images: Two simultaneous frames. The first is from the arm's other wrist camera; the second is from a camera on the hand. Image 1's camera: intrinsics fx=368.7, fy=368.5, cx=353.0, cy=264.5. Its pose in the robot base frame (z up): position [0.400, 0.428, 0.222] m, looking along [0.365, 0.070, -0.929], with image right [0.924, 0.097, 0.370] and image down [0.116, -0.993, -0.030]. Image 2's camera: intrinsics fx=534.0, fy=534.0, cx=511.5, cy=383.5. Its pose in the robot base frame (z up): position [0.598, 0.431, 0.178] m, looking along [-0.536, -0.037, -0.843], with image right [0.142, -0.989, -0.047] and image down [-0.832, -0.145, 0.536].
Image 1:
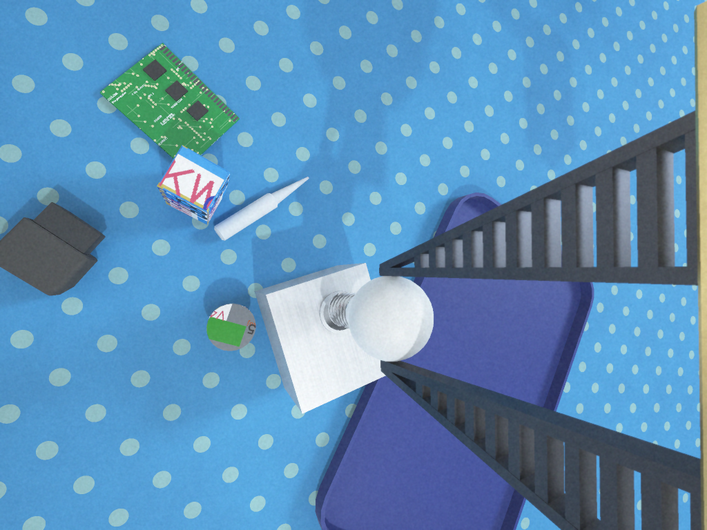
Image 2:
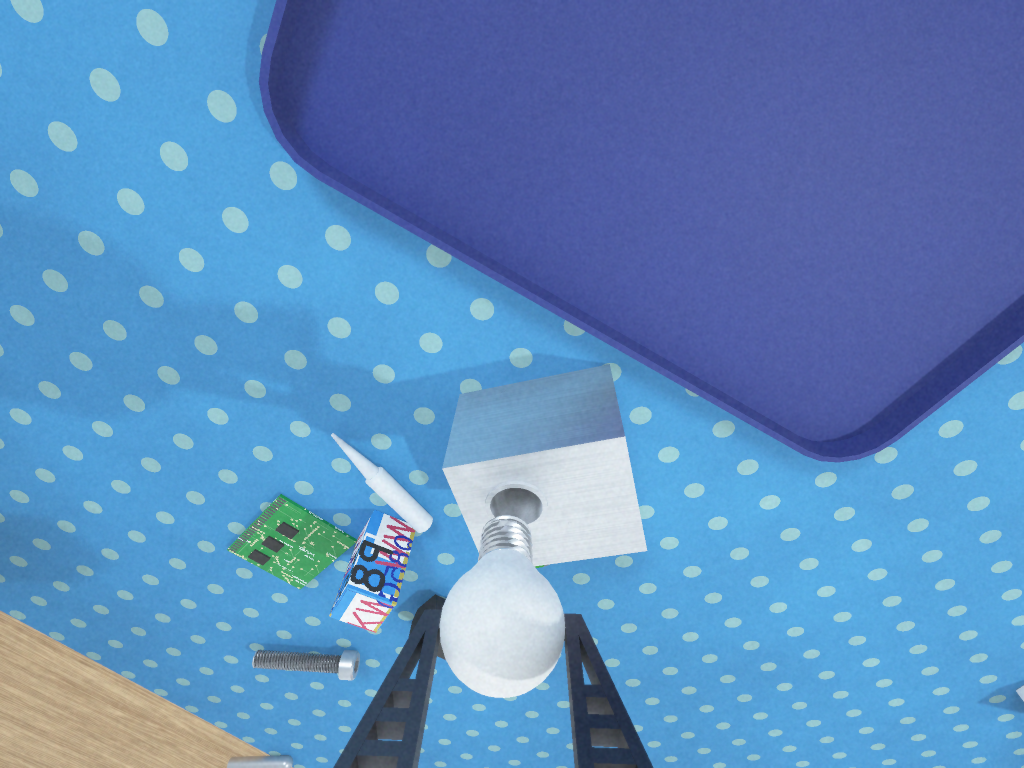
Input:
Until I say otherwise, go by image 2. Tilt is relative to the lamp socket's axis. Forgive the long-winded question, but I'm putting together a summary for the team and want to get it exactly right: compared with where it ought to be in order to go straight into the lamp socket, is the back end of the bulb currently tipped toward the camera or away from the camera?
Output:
Toward
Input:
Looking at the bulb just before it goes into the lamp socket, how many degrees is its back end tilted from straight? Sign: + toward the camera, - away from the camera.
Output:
+9.8°
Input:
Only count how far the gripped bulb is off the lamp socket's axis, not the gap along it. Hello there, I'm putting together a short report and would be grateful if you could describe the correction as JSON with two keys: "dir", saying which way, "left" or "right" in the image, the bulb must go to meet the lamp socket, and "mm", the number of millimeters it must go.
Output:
{"dir": "right", "mm": 2.6}
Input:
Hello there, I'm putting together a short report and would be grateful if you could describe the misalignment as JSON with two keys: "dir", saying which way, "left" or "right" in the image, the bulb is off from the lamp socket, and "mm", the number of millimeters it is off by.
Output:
{"dir": "left", "mm": 2.6}
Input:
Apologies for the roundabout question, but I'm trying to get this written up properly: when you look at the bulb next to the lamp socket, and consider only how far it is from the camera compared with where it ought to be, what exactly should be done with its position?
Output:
Move it closer to the camera
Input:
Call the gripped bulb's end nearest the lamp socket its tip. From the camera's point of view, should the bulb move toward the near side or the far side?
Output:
Toward the near side.
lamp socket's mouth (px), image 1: (340, 312)
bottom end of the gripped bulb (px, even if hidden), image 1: (343, 308)
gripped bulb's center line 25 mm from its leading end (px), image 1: (372, 314)
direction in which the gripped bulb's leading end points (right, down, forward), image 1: [-0.52, 0.01, 0.85]
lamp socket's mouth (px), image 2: (516, 507)
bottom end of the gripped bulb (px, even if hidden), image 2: (506, 535)
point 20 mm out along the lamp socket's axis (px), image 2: (513, 554)
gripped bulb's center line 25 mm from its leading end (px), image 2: (504, 591)
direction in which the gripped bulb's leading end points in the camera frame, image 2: [0.02, -0.39, 0.92]
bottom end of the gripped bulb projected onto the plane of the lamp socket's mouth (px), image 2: (508, 511)
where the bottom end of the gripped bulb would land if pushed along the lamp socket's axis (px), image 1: (336, 307)
